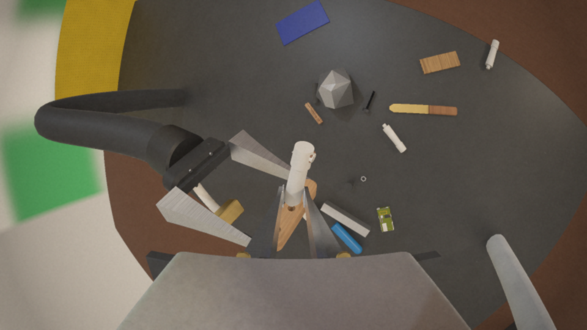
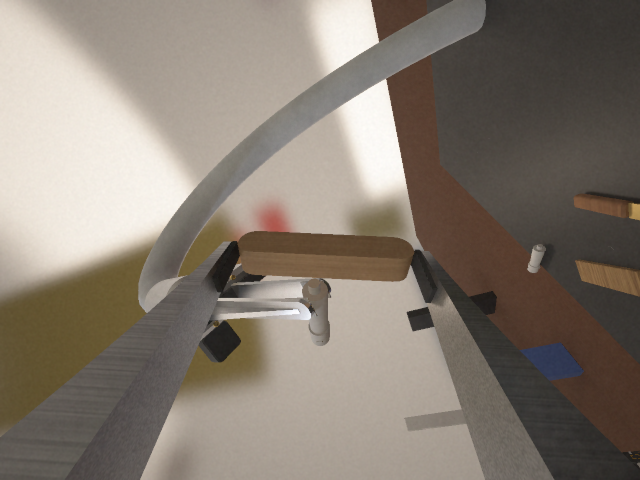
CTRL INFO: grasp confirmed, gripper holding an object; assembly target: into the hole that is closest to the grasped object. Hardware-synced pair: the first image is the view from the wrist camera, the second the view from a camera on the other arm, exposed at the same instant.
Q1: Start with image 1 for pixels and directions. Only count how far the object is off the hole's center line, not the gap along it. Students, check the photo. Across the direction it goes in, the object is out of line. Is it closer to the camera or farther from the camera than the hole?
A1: Closer
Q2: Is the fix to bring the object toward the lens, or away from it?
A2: Away from the lens, 4.1 mm.
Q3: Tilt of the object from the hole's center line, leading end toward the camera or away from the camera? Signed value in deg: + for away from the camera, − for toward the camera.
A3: 0
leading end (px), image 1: [291, 203]
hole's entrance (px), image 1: [291, 208]
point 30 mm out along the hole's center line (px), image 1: [291, 186]
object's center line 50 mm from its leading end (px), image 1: [301, 159]
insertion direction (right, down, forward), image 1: [0.00, 0.74, 0.67]
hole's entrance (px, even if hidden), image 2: [321, 268]
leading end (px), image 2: [313, 283]
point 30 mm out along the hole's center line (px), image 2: [319, 307]
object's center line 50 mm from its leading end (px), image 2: [319, 328]
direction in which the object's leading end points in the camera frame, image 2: [-0.06, -0.75, -0.66]
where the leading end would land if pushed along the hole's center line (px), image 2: [314, 266]
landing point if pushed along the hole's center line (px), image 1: [291, 211]
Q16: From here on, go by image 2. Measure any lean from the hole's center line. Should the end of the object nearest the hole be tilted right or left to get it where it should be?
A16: right
